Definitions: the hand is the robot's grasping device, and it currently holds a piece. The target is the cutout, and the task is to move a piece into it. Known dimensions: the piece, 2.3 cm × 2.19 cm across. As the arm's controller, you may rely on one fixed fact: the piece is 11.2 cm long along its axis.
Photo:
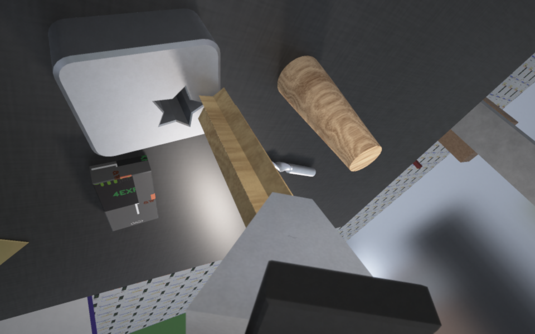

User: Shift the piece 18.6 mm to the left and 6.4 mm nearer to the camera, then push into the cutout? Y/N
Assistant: No. Tilt the piece's tail end 11° further from the camera, pivoting on its tip. Twist it 8° anticlockwise, as seen from its tail end. Then make that move, and slide it straight in.
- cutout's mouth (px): (179, 109)
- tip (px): (215, 106)
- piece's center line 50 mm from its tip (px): (246, 162)
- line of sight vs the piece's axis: 34°
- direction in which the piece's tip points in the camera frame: [-0.39, -0.65, 0.66]
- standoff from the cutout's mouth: 2.1 mm
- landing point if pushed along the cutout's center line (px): (214, 103)
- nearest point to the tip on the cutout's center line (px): (180, 112)
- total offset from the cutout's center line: 19.6 mm
